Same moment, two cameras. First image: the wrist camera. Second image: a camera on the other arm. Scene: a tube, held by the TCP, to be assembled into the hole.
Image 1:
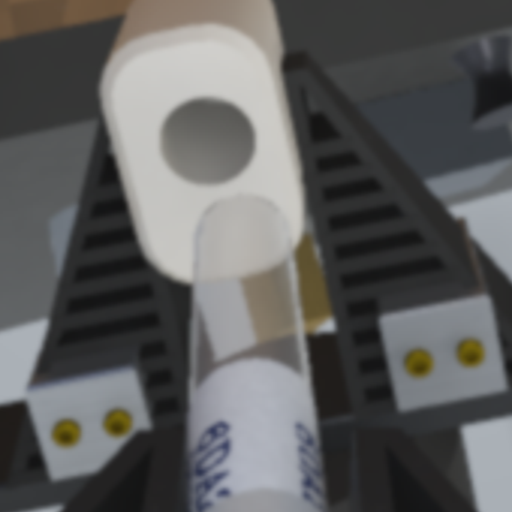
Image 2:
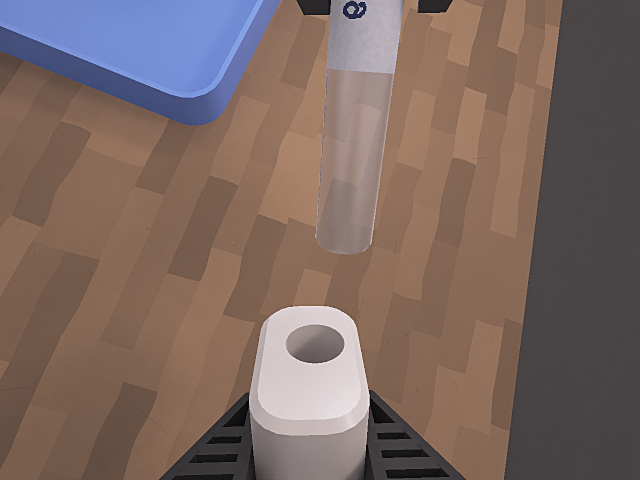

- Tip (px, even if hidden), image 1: (242, 233)
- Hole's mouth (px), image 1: (207, 141)
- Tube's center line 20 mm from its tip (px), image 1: (247, 337)
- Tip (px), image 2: (343, 242)
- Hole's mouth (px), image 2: (315, 342)
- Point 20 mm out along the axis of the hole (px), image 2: (315, 264)
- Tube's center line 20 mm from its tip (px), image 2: (353, 140)
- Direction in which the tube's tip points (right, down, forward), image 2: [-0.07, 0.91, 0.41]
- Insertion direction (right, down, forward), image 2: [-0.01, 0.92, 0.40]
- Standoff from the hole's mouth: 25.2 mm
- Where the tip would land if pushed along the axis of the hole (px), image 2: (339, 344)
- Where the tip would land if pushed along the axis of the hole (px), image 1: (248, 139)

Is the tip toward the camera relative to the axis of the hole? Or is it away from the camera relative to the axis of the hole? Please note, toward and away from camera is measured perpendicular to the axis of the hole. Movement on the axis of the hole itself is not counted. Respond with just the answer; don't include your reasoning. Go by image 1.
Toward

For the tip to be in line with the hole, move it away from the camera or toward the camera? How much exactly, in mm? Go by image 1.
0.9 mm away

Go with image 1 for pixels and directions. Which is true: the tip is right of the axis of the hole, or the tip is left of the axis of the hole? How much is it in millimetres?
5.5 mm right

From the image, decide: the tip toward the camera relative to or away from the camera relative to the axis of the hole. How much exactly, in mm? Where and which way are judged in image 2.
0.5 mm toward

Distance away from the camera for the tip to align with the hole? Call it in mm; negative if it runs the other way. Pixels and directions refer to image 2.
0.5

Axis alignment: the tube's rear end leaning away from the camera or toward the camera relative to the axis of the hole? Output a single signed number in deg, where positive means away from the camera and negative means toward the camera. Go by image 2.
0
